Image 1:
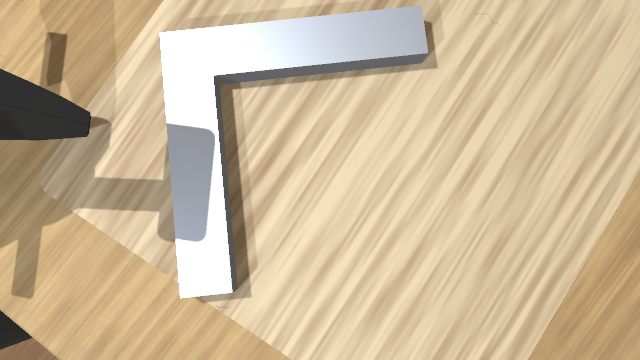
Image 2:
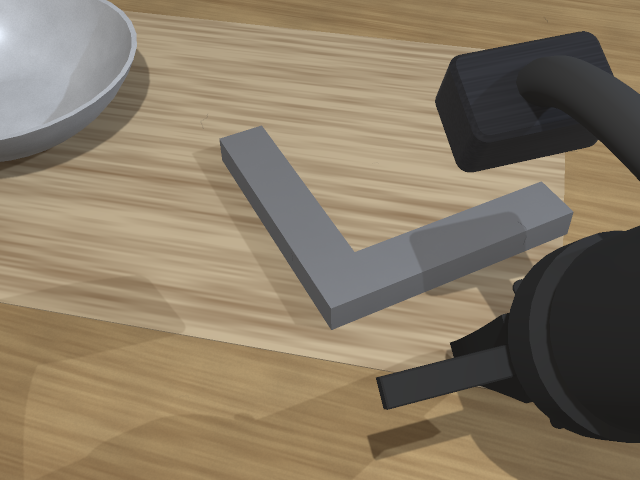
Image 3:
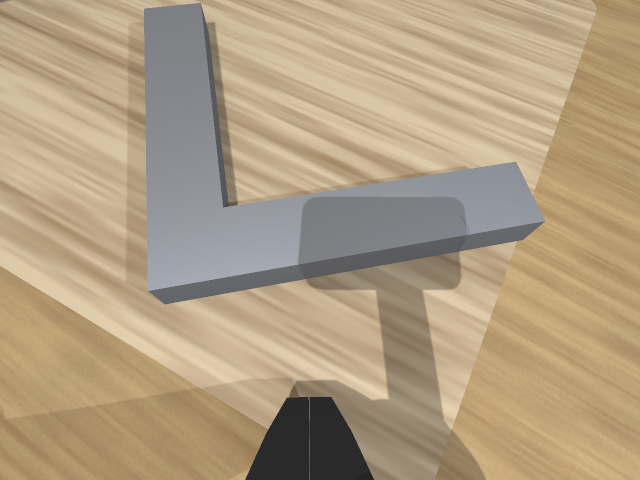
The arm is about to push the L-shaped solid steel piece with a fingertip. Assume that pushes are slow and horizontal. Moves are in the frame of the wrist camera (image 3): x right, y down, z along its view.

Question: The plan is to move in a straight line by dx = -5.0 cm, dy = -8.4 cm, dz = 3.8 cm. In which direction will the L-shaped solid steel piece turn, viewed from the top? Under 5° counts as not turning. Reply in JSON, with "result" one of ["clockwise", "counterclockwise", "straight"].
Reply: {"result": "clockwise"}

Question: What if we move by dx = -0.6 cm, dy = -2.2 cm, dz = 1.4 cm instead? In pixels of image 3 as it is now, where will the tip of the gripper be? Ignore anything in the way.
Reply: (291, 330)
